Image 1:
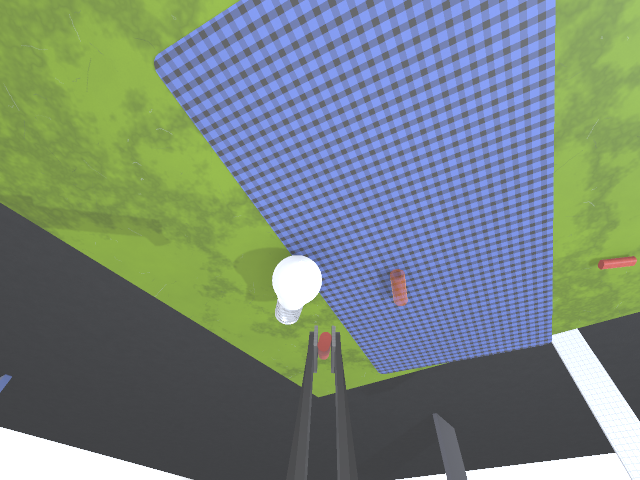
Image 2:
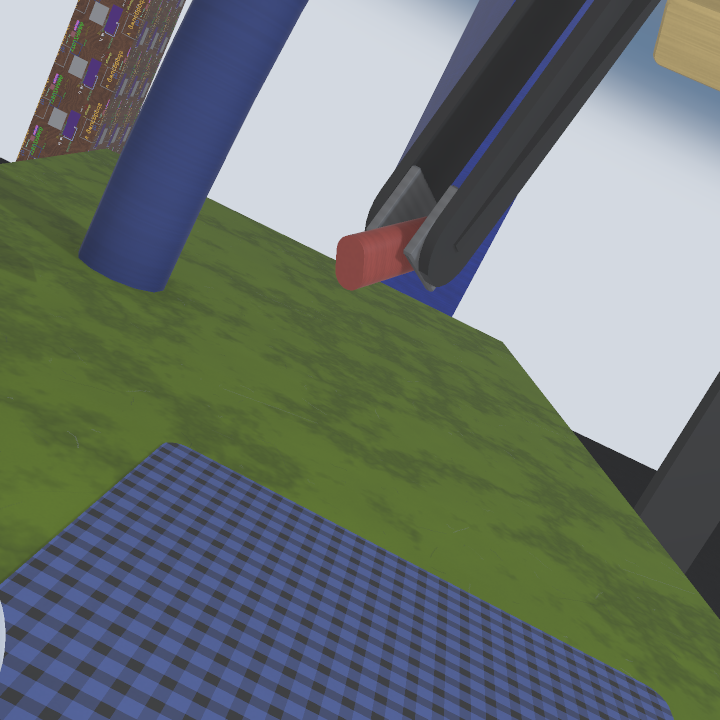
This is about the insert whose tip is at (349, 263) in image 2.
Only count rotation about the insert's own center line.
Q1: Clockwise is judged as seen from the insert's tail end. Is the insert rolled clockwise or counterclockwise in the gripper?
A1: Clockwise
